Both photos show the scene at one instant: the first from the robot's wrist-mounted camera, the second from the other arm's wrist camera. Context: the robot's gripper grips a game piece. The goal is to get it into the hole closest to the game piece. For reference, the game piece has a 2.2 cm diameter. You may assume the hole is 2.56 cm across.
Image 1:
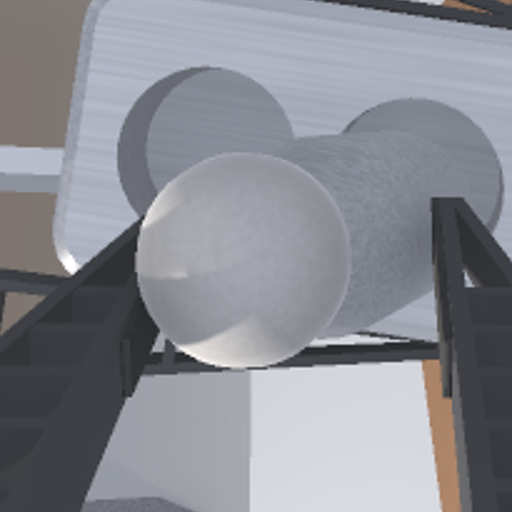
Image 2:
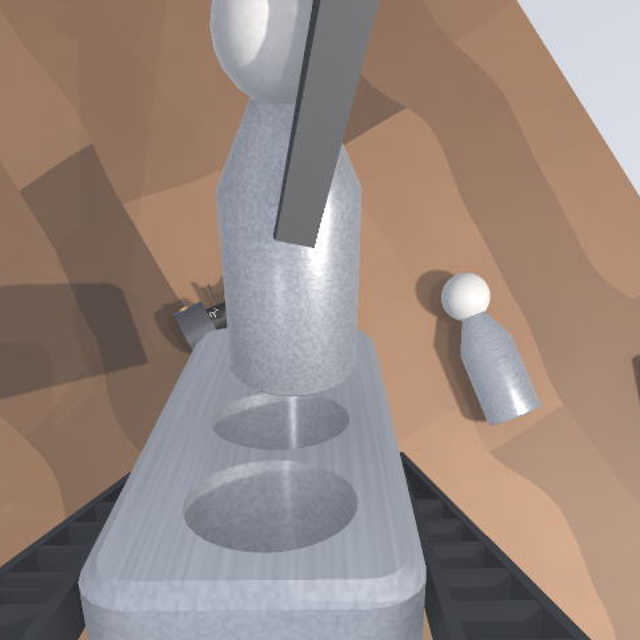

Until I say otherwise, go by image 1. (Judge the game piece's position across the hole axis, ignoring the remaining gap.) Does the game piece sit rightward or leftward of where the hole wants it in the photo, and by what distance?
Leftward, 2.1 mm

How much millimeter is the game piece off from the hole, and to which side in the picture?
2.1 mm to the left

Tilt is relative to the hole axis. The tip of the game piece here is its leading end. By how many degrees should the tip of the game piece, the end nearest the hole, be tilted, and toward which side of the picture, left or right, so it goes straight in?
13° to the left

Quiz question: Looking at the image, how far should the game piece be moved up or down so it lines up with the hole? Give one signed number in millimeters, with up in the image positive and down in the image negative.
+2.4 mm

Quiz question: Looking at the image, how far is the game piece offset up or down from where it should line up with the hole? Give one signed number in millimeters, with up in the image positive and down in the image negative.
-2.4 mm

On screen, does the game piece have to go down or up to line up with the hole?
Up
